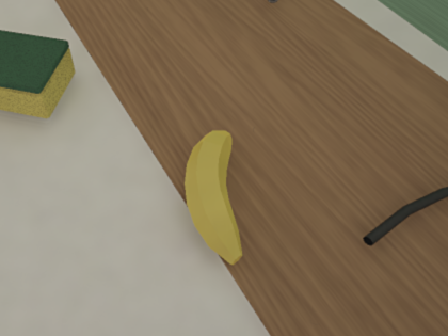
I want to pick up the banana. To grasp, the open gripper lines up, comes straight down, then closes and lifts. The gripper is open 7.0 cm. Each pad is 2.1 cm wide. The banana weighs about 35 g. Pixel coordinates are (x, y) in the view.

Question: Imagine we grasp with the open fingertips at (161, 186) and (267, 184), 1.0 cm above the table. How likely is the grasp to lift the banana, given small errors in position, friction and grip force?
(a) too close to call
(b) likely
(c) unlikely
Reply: a
